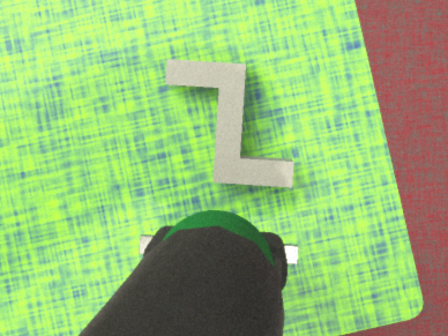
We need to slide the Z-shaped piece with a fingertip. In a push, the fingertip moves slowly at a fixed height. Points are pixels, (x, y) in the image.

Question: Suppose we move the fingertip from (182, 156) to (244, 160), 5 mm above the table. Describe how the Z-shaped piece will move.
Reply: It slides, and turns counterclockwise by about 30° (seen from above).
